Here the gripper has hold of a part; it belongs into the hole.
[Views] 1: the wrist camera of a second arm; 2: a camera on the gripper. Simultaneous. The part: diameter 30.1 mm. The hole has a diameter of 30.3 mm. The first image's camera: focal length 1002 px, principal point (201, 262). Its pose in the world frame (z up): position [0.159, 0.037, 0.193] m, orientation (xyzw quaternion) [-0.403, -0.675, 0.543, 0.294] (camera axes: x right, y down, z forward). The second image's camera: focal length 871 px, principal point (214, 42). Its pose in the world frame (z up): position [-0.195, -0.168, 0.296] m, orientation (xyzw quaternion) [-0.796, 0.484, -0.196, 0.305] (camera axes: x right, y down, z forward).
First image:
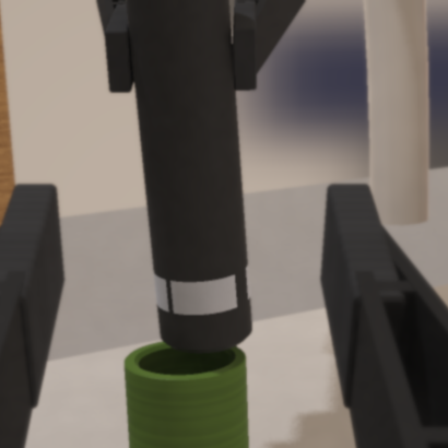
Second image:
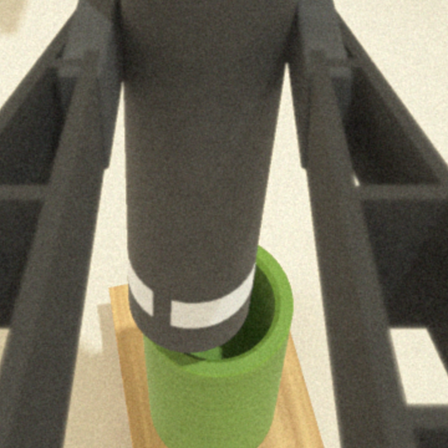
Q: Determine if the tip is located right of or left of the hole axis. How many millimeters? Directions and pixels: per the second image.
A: Left, 7.1 mm
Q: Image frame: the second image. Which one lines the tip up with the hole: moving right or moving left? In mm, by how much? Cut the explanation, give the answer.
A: Right, 7.1 mm
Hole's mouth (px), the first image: (184, 357)
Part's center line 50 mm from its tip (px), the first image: (193, 187)
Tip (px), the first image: (206, 337)
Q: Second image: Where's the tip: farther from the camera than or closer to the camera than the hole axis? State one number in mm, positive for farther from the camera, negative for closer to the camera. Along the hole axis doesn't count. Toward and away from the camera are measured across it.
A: -3.1
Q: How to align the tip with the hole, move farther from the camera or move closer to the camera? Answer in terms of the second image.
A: Farther
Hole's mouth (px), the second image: (216, 299)
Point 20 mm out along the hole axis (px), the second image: (218, 261)
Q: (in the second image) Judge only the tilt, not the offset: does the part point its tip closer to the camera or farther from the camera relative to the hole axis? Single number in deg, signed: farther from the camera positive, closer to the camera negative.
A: -4.4
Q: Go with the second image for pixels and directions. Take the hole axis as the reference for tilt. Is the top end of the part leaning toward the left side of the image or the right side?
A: Right side
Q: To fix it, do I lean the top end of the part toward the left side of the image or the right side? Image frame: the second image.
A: Left side
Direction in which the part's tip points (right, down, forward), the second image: [-0.05, 0.73, 0.68]
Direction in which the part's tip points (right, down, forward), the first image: [0.08, 0.95, 0.31]
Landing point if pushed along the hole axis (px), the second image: (188, 310)
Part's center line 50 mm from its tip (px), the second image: (197, 175)
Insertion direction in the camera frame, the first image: [0.04, 0.97, 0.24]
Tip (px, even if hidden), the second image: (188, 300)
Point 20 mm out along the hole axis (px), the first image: (182, 297)
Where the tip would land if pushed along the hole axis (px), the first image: (207, 354)
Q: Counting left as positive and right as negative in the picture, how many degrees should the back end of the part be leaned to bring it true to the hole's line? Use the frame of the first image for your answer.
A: -2.4°
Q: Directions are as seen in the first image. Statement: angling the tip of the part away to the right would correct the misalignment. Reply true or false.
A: false
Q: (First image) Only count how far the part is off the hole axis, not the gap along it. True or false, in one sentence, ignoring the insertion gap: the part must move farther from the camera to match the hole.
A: False, it must not move farther from the camera.
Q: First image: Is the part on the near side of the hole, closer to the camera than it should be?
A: No
